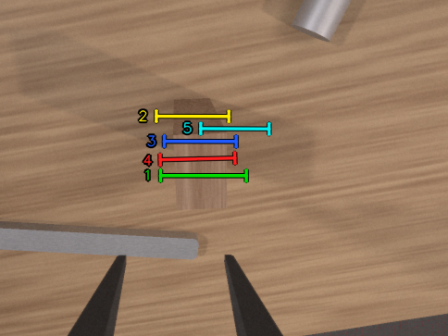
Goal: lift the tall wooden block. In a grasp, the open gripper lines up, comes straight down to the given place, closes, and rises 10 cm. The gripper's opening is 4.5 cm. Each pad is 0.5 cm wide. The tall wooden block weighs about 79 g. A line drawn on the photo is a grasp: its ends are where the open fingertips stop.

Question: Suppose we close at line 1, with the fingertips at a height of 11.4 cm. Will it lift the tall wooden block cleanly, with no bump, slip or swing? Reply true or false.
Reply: false
